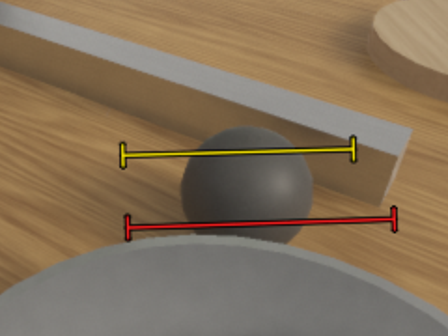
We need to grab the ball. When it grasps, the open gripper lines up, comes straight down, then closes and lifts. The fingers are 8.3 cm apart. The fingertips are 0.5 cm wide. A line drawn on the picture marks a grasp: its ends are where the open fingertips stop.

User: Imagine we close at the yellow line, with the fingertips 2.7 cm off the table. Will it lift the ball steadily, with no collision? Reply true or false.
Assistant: false
